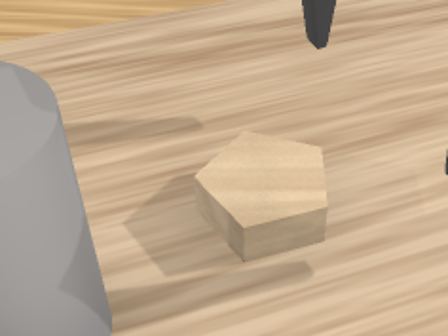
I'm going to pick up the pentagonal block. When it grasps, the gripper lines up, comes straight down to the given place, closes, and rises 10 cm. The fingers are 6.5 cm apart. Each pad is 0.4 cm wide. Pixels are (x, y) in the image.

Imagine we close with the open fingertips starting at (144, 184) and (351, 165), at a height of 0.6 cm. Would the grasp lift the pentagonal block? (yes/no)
yes
